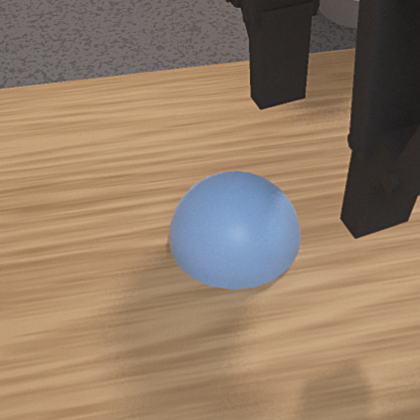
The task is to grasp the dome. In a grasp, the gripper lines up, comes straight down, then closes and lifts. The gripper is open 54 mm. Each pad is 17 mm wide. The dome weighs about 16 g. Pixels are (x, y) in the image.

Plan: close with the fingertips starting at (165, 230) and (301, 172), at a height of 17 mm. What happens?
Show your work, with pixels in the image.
Way in: clear.
The fingers overlap it by 7 mm from their tips.
They meet a corner or a slope.
That's too steep for friction to hold.
Answer: It slips out of the fingers as they lift.
